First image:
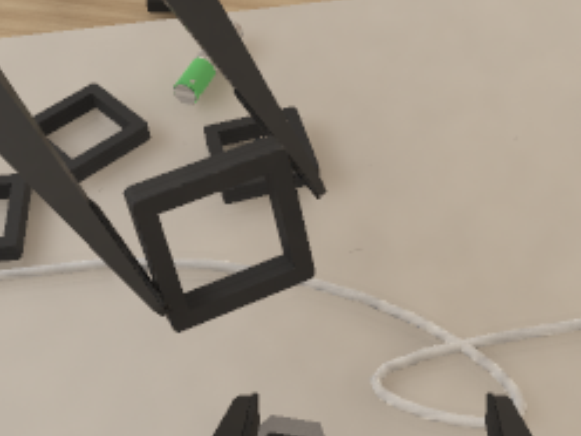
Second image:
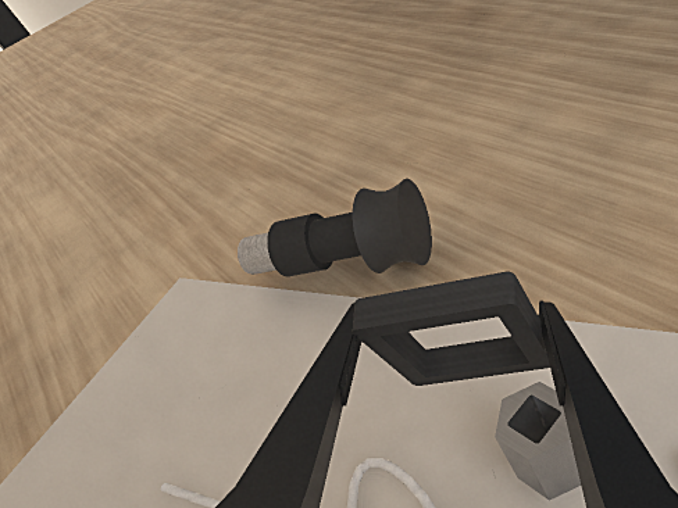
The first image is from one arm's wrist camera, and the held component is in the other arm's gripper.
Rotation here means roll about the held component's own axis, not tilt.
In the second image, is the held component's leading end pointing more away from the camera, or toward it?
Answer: Away

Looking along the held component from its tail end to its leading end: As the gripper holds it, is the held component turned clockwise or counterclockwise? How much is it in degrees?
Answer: Counterclockwise, 20°
